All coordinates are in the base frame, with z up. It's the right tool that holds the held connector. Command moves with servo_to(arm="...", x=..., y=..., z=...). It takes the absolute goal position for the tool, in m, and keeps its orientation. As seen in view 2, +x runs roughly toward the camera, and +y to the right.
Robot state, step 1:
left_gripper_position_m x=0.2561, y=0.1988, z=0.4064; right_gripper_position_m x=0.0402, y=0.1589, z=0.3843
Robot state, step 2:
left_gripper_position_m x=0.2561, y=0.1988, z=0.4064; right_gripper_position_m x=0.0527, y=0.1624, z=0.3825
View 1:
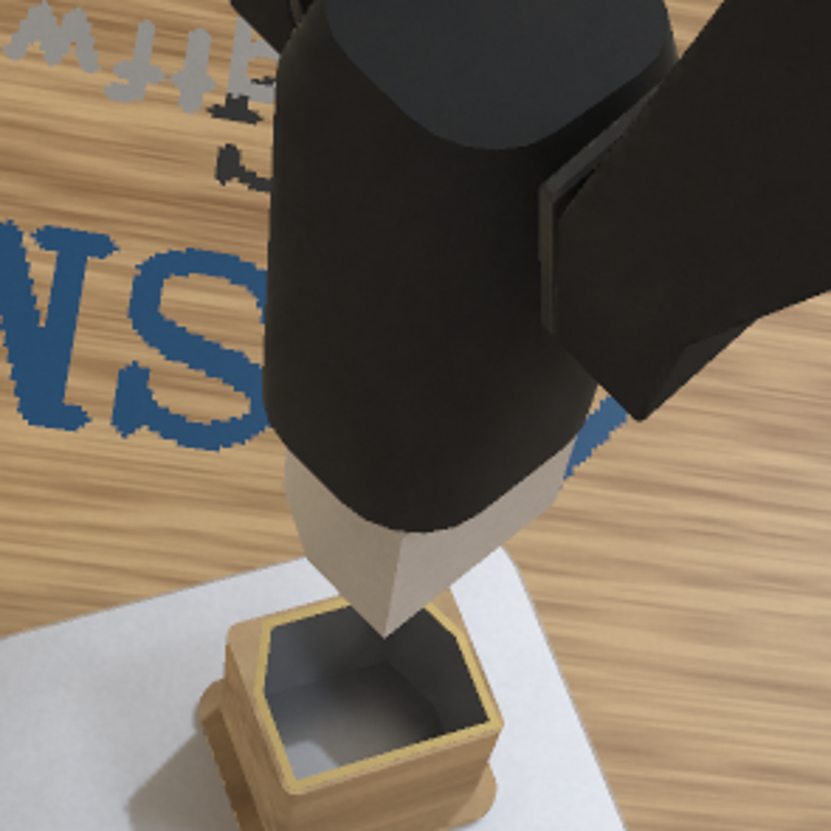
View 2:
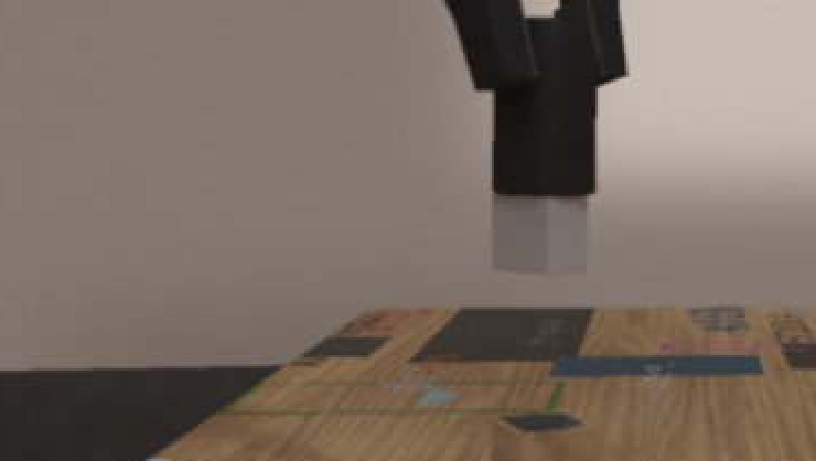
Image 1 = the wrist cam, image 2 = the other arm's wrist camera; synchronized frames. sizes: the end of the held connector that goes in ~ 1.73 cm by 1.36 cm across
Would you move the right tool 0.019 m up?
servo_to(arm="right", x=0.0527, y=0.1624, z=0.4015)
